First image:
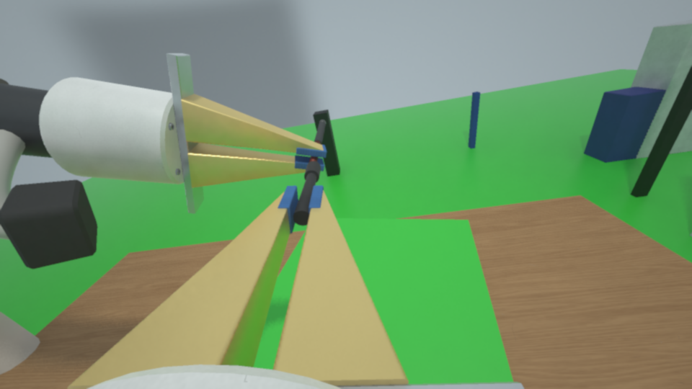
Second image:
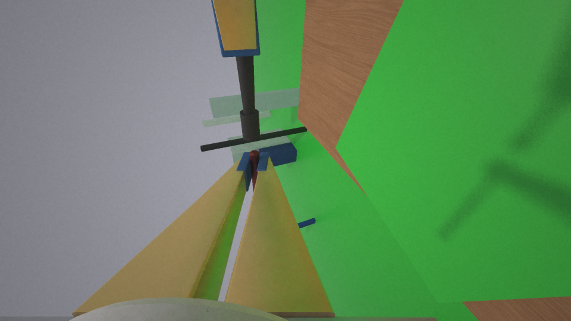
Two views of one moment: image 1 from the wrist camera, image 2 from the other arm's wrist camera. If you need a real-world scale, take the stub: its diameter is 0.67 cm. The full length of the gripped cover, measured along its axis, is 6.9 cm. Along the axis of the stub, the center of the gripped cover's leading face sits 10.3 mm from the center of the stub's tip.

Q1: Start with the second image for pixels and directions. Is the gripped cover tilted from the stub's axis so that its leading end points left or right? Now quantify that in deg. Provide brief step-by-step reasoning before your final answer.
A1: Leading end at (251, 137)
30 mm back along its center line: (247, 90)
If it were straight, that would be at (247, 90)
The difference has a component of 0.0 px left
At about 1.82 px/mm, that's 0.0 / 1.82 = 0.0 mm
Its tail end leans asin(0.0 / 30) = 0° that way
Answer: 0°

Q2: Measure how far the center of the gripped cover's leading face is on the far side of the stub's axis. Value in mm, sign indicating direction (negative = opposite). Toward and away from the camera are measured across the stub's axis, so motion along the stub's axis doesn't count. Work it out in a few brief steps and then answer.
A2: The second image: leading end at (251, 137), stub at (254, 151)
The first image: leading end at (313, 167), stub at (312, 163)
Let g be the gap along the axis, d the offset away from the second image's camera, and s the offset to the right in the second image
s ≈ -1.0 mm
In the second image it looks 9.5 mm out along the axis: 0.82 g + 0.57 d = 9.5
In the first image it looks 1.5 mm across the axis (right is positive): 0.97 d + 0.26 s = 1.5
Solving: g = 10.3 mm, d = 1.8 mm
Answer: 1.8
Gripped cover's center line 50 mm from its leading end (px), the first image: (306, 200)
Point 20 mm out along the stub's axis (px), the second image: (252, 125)
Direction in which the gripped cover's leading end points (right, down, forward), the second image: [-0.03, 0.79, 0.61]
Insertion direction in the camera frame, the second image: [-0.03, 0.79, 0.61]
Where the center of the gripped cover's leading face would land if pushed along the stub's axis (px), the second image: (252, 150)
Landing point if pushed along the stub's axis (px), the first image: (315, 162)

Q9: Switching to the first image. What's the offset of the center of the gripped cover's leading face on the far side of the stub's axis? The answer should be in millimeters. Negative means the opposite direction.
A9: -1.5

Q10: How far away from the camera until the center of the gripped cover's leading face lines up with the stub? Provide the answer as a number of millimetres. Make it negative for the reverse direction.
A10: 1.5
